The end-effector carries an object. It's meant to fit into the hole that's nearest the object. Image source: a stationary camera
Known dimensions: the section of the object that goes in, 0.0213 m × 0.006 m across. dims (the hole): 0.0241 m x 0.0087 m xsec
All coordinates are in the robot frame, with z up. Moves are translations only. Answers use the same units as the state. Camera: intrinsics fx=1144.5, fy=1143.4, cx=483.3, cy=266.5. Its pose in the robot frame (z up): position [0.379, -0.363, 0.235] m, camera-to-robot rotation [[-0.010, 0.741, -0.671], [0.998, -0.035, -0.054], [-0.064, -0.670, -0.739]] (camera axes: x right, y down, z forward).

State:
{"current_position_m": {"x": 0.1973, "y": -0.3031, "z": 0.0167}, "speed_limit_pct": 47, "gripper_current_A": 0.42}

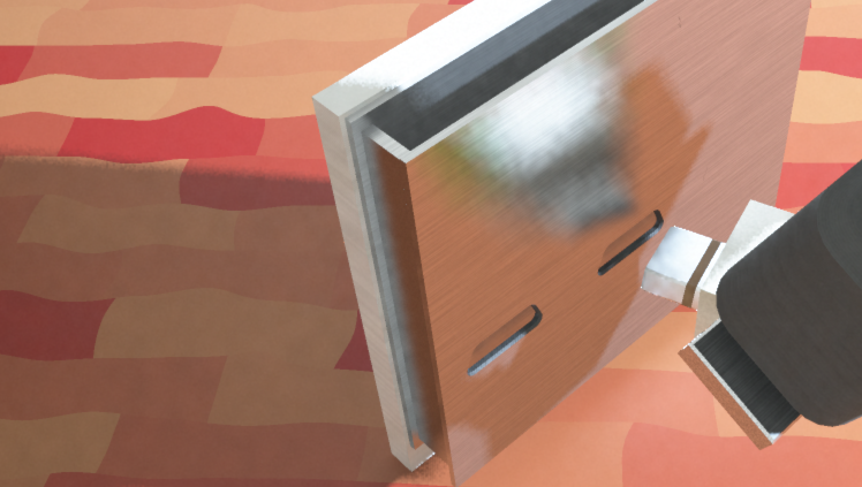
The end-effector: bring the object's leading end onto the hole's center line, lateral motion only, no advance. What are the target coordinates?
{"x": 0.1968, "y": -0.3026, "z": 0.0143}
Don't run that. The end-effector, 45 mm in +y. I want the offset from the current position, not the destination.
{"x": 0.0000, "y": 0.0450, "z": 0.0000}
